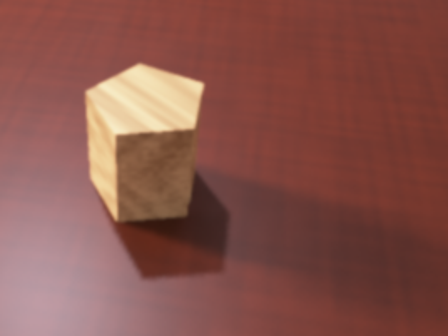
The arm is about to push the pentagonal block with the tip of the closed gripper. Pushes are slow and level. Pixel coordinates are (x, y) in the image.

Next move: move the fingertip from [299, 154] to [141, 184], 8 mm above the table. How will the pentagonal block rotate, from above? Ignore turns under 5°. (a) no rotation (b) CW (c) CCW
b
